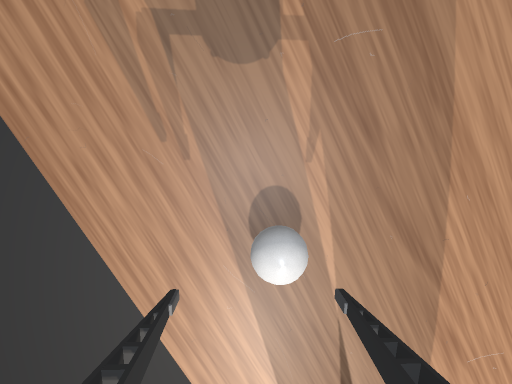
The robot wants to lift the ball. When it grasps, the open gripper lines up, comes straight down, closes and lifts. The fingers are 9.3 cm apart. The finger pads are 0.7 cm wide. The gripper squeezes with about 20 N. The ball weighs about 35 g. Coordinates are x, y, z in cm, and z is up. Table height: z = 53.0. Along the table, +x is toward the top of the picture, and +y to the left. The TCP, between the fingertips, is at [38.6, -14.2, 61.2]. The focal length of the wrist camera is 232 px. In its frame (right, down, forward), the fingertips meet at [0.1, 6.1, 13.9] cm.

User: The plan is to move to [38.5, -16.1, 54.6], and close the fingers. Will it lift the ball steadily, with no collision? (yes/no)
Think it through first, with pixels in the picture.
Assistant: Open fingertips: [223, 248] and [328, 248]
Their height above the table: 1.6 cm
Way in: clear.
The fingers overlap it by 3.2 cm from their tips.
Width at the pads: 4.7 cm
Once gripped, the pads press on it head-on.
Weight: about 35 g
Center of mass: [279, 254], 0.2 cm horizontally from the middle of where it's gripped
The pads can hold that.
Answer: yes

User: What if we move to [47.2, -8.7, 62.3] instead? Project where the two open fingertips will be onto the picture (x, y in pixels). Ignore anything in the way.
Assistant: [43, 143] and [242, 148]

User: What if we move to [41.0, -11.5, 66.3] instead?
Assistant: [54, 322] and [319, 319]

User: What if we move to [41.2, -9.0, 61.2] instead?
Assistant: [84, 254] and [250, 254]

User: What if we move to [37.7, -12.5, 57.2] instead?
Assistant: [172, 273] and [293, 273]

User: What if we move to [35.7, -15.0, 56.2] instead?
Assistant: [208, 288] and [320, 287]

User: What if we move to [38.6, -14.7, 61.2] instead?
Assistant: [187, 294] and [342, 293]

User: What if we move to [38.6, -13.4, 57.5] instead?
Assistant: [183, 264] and [307, 264]

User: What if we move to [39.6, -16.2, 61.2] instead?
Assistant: [214, 277] and [369, 277]
